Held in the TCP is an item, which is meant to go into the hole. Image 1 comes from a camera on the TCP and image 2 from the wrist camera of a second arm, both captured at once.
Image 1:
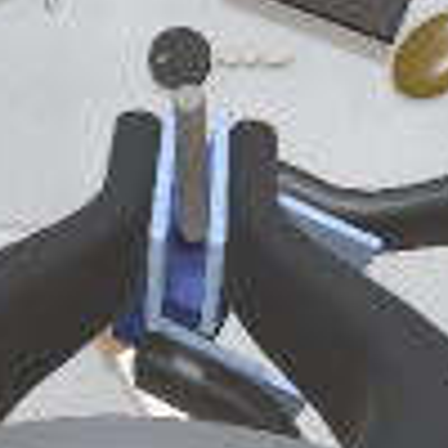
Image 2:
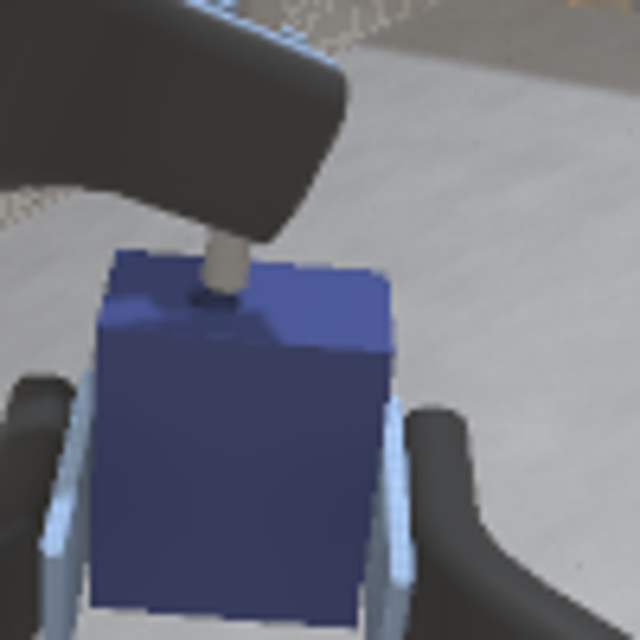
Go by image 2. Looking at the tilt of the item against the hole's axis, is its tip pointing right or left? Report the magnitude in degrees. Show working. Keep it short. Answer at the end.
Tip at (223, 286)
20 mm back along its center line: (249, 90)
If it were straight, that would be at (238, 95)
The difference has a component of 11.3 px right
At about 10.65 px/mm, that's 11.3 / 10.65 = 1.1 mm
Its tail end leans asin(1.1 / 20) = 3° that way, so its tip points left
=> Left, 3°
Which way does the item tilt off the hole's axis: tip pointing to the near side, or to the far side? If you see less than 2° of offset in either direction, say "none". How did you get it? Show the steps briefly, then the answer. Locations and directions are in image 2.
If it were straight, the item would be seen about 63° from end-on
It's seen about 69° from end-on
Its tail end leans 69 - 63 = 6° to the far side, so its tip points to the near side
=> Near side
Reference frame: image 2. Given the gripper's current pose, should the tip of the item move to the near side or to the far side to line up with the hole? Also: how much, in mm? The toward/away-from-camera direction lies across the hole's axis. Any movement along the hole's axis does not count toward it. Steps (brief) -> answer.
Image 2: tip at (223, 286), hole at (215, 297)
Image 1: tip at (196, 230), hole at (188, 237)
Let g be the gap along the axis, d the offset away from image 2's camera, and s the offset to the right in image 2
s ≈ 0.7 mm
In image 2 it looks 1.1 mm out along the axis: 0.88 g + 0.47 d = 1.1
In image 1 it looks 1.1 mm across the axis (right is positive): -0.93 d + 0.36 s = 1.1
Solving: g = 1.7 mm, d = -0.9 mm
=> Far side, 0.9 mm
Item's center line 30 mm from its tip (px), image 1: (189, 121)
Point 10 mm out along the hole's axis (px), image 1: (191, 209)
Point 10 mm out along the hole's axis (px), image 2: (221, 205)
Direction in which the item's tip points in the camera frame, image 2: [-0.14, 0.94, 0.30]
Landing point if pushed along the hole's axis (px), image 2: (222, 301)
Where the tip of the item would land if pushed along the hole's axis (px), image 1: (195, 235)
